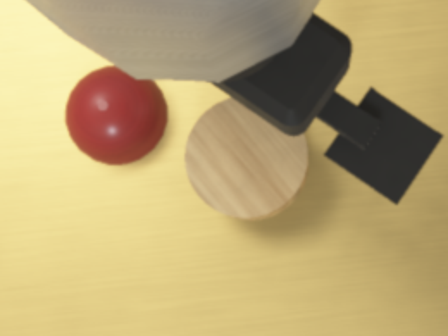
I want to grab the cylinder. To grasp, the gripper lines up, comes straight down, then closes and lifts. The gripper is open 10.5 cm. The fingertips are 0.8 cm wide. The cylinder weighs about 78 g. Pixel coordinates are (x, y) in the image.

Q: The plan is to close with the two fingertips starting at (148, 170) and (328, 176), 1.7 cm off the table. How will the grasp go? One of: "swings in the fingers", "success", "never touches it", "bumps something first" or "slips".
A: success
